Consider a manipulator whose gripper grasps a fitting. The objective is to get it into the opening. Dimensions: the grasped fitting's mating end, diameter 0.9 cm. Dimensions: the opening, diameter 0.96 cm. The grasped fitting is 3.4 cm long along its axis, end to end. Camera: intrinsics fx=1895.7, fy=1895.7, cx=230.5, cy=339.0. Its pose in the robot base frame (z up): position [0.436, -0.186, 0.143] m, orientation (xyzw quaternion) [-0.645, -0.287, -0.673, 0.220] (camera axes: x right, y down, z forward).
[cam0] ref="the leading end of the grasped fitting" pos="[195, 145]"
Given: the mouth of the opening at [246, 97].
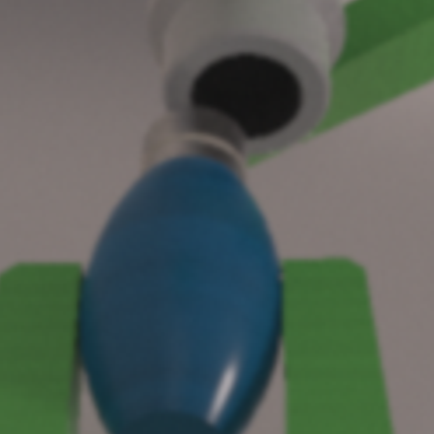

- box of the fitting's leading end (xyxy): [146, 107, 245, 182]
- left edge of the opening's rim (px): [189, 96]
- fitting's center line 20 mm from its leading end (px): [182, 313]
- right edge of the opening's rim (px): [303, 98]
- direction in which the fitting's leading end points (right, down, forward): [0.04, -0.73, 0.68]
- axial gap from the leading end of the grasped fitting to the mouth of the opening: 1.2 mm
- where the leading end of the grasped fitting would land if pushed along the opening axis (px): [196, 135]
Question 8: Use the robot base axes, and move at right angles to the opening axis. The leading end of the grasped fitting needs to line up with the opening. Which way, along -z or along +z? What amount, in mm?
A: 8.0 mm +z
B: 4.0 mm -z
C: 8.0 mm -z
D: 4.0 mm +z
D
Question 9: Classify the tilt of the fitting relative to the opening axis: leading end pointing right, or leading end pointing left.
right
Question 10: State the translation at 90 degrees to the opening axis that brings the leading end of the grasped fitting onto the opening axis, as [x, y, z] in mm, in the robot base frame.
[-4.7, 0.3, 4.0]
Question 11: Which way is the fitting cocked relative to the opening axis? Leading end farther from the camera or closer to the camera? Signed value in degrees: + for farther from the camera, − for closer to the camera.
1
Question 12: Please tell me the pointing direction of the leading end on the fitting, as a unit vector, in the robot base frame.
[0.02, 1.00, -0.03]
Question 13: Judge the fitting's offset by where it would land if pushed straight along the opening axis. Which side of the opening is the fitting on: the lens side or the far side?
the far side
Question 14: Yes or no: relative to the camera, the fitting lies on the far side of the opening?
Yes
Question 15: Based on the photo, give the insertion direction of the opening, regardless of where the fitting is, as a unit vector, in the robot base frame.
[0.00, 1.00, -0.07]
